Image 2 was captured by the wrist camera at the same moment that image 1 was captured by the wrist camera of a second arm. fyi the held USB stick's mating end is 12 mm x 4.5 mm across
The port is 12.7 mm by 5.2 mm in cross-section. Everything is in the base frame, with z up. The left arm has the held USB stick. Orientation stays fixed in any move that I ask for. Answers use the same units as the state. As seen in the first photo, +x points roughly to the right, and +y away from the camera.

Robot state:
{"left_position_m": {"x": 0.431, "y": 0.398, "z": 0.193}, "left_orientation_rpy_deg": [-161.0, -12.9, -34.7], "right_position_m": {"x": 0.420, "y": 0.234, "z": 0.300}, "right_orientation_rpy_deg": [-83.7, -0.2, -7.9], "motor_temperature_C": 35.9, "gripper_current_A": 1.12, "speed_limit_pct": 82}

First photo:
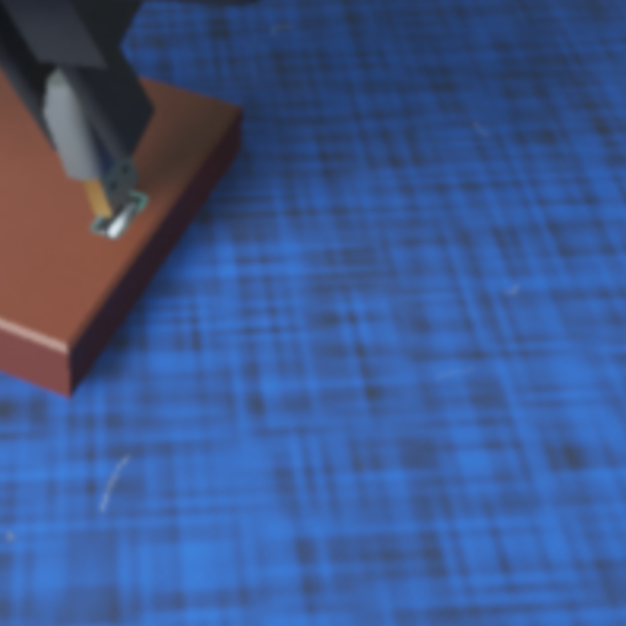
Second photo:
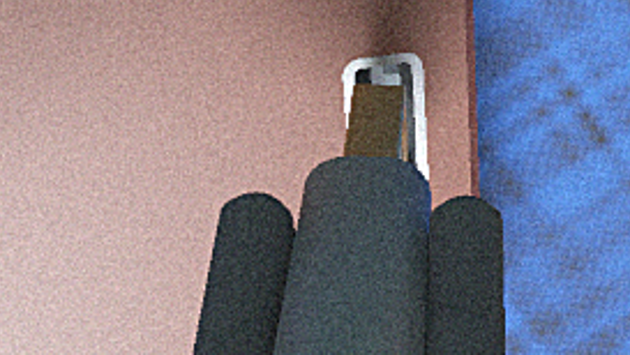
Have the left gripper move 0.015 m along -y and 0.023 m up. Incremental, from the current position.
{"x": 0.000, "y": -0.015, "z": 0.023}
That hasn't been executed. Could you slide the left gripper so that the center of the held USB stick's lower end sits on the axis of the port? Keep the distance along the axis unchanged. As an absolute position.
{"x": 0.431, "y": 0.397, "z": 0.193}
